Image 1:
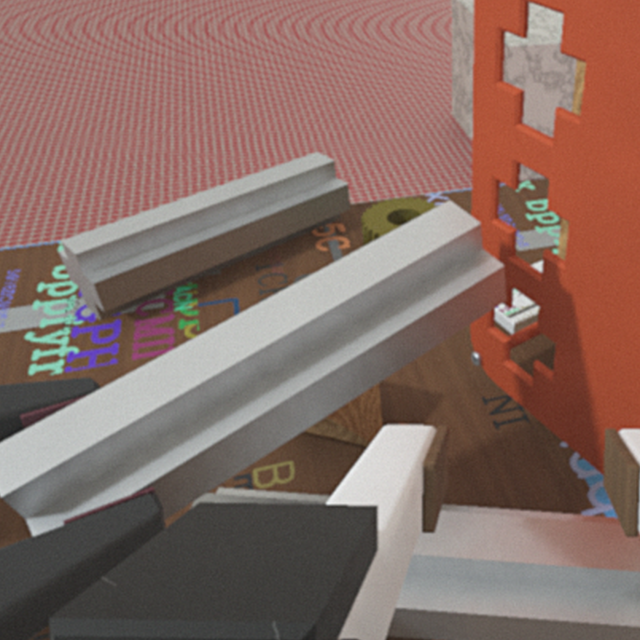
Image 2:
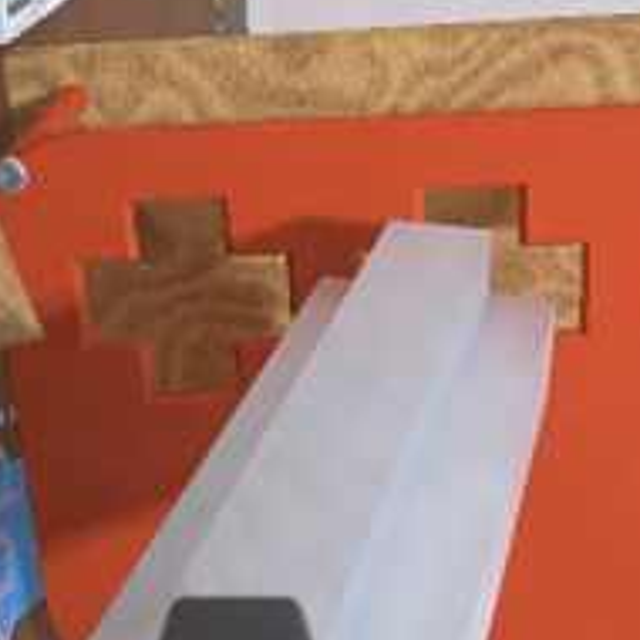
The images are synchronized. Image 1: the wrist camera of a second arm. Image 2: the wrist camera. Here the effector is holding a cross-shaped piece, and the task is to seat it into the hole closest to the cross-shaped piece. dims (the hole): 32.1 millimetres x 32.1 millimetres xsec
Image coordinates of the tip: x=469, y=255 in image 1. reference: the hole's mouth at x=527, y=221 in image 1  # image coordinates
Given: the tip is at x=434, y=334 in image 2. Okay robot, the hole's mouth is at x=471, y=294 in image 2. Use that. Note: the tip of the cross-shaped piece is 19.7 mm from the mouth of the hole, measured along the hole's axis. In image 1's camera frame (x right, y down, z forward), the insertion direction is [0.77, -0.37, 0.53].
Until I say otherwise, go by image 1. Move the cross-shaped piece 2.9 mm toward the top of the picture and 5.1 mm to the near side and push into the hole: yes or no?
No. Tilt the cross-shaped piece's rear end 8° toward the top of the picture and 6° to the near side, pivoting on its tip. Turn it 5° counterclockwise, as seen from its rear end. Then make that move, and guide it straight in.
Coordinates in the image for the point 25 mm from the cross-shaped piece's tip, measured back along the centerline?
x=398, y=297
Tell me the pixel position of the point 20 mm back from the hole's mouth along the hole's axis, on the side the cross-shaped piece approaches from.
x=473, y=242
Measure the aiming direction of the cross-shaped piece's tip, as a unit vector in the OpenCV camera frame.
[0.76, -0.50, 0.42]
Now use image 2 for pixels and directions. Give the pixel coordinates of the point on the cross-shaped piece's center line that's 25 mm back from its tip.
x=399, y=416
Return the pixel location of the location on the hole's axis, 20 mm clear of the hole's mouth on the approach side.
x=474, y=349
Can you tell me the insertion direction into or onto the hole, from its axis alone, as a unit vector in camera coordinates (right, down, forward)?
[0.12, -0.44, 0.89]
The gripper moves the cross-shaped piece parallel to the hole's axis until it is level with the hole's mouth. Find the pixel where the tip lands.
x=434, y=281
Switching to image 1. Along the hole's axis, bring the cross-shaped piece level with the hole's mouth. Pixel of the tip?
x=521, y=234
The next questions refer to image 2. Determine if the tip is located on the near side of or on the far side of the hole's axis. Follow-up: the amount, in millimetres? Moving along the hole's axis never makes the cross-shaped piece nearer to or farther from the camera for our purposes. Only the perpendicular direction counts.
2.3 mm to the near side
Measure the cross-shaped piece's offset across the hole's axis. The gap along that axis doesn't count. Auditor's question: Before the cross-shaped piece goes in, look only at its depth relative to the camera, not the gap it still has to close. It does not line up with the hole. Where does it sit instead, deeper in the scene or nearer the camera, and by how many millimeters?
Nearer the camera, 2.3 mm
